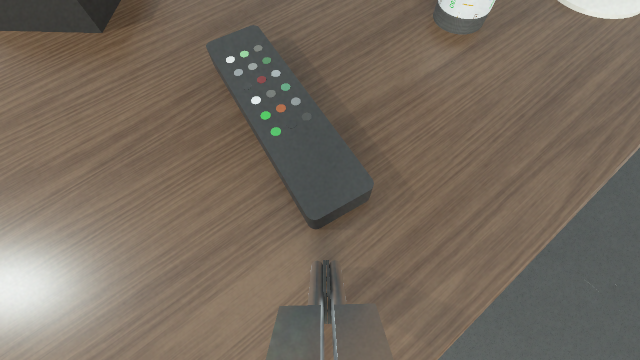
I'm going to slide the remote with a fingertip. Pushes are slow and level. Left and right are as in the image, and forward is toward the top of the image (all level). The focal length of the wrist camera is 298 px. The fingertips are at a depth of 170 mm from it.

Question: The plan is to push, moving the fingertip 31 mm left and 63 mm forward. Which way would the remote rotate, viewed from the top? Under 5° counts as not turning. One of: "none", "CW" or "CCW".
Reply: none

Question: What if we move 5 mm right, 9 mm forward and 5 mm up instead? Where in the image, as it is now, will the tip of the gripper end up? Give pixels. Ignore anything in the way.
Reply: (334, 256)
